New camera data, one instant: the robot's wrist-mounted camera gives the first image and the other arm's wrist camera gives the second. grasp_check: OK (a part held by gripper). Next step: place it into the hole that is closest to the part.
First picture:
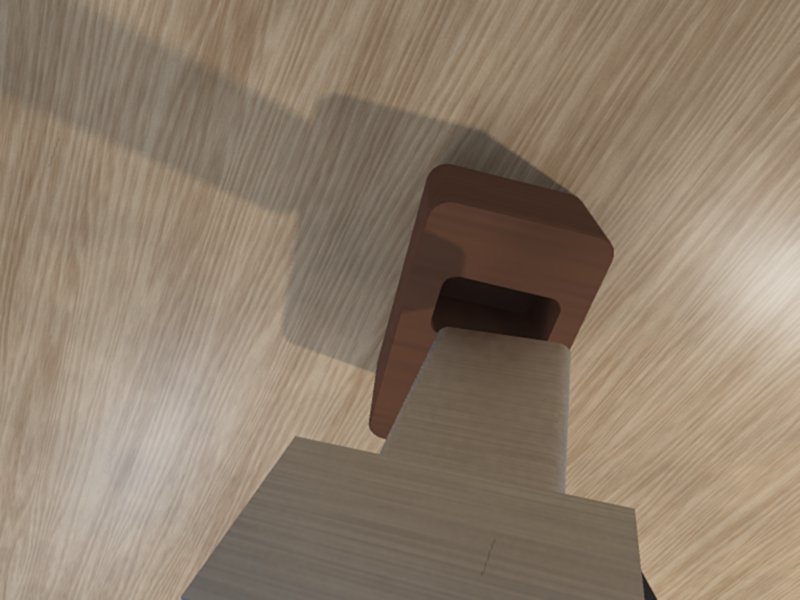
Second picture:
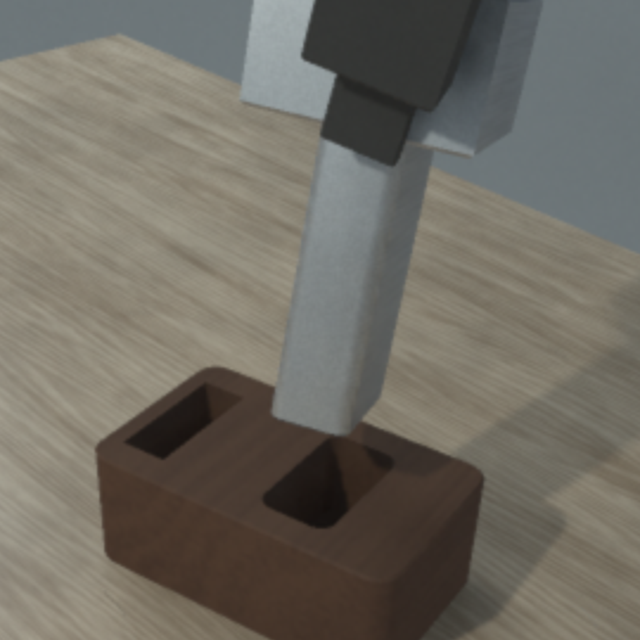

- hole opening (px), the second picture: (330, 480)
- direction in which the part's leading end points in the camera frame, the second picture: [-0.18, 0.88, 0.44]
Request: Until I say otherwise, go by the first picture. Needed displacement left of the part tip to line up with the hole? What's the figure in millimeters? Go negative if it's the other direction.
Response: -1.1
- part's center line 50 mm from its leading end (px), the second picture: (362, 230)
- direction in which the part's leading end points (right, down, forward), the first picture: [0.29, -0.42, 0.86]
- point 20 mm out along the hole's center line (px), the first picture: (501, 349)
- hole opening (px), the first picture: (494, 316)
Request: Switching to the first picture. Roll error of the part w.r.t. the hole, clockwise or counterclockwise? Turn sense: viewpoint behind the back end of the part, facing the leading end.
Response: counterclockwise
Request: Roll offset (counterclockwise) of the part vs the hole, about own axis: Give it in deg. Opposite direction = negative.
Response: 13.7
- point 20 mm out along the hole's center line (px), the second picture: (333, 424)
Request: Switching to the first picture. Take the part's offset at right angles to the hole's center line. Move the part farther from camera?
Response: No
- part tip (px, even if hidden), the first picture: (500, 364)
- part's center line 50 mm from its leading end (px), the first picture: (471, 477)
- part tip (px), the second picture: (327, 405)
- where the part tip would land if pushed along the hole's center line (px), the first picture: (492, 322)
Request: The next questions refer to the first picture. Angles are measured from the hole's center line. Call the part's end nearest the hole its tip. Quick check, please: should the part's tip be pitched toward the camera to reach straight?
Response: Yes
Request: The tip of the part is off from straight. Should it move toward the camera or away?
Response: toward
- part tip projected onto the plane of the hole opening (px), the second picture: (323, 477)
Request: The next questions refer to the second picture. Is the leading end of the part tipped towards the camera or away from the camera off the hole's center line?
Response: towards
